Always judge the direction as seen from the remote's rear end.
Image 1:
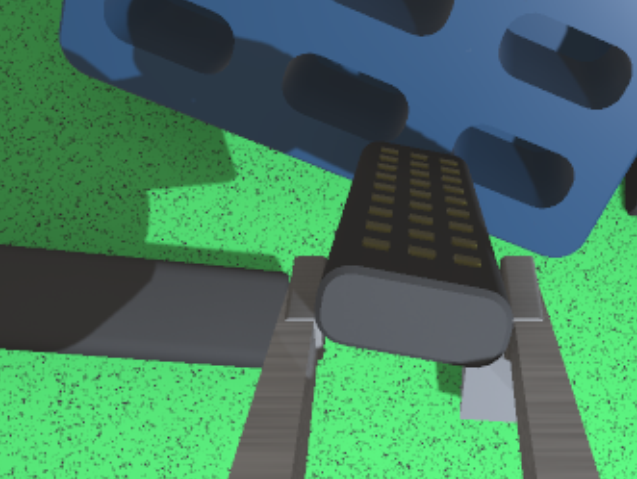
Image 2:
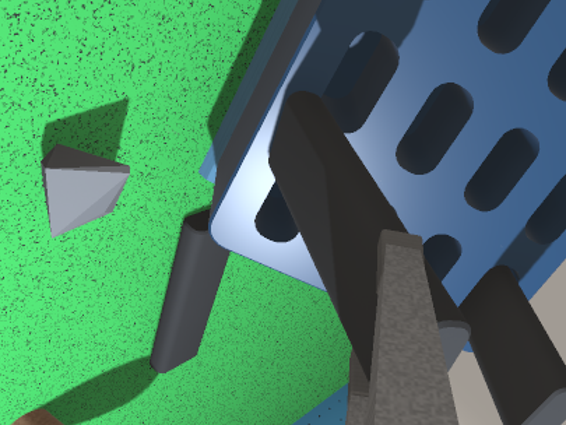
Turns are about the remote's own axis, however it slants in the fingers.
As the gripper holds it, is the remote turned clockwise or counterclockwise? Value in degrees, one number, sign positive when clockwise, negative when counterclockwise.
11

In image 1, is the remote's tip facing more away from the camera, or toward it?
Away
